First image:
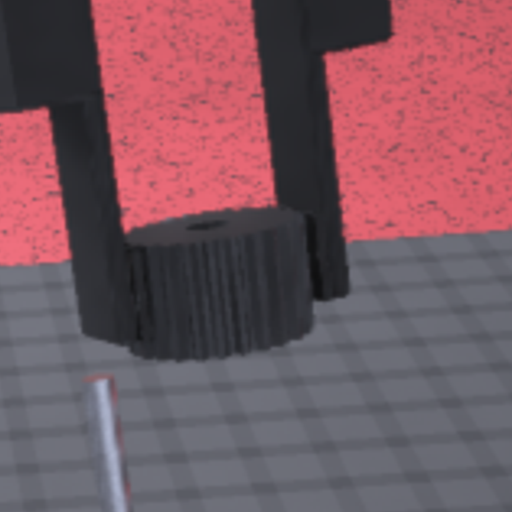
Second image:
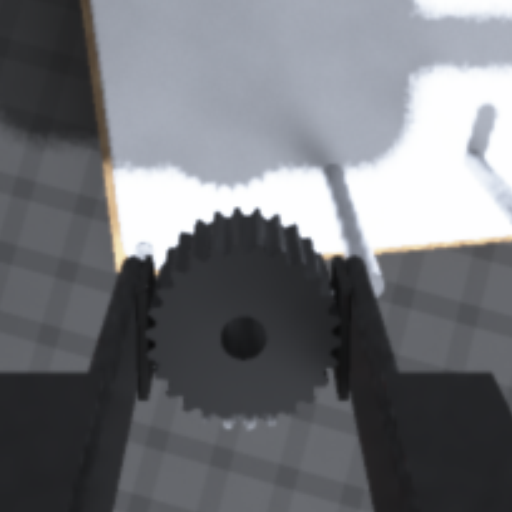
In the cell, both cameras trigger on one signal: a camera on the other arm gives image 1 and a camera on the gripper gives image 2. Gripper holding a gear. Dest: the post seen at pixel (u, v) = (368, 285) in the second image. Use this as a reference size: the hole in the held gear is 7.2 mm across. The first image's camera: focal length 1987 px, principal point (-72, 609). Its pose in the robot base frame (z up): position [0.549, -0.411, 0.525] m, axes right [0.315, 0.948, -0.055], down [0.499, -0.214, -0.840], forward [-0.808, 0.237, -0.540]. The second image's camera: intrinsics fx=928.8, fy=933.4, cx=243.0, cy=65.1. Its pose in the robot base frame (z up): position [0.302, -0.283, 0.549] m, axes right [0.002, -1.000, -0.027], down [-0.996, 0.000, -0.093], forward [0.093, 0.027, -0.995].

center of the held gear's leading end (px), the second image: (243, 290)
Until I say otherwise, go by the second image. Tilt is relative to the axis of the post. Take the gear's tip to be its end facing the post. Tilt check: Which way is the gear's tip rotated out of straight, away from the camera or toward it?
The tip is rotated 2° away from the camera.
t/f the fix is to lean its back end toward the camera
false
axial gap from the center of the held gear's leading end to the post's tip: 1.9 mm
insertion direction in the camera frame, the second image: [0.00, -0.19, 0.98]
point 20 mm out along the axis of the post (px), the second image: (385, 339)
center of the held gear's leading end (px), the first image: (221, 337)
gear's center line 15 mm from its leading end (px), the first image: (210, 247)
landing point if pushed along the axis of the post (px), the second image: (243, 285)
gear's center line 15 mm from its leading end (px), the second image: (243, 327)
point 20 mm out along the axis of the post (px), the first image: (79, 255)
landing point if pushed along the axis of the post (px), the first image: (222, 349)
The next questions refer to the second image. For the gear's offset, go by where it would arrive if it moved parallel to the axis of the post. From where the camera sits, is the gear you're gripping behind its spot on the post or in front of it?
In front
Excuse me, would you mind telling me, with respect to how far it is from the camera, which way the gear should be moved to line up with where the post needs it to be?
Farther from the camera
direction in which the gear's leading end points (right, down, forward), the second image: [0.00, -0.16, 0.99]
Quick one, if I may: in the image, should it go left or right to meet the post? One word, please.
right
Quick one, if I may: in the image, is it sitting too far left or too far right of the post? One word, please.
left
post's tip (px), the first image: (97, 377)
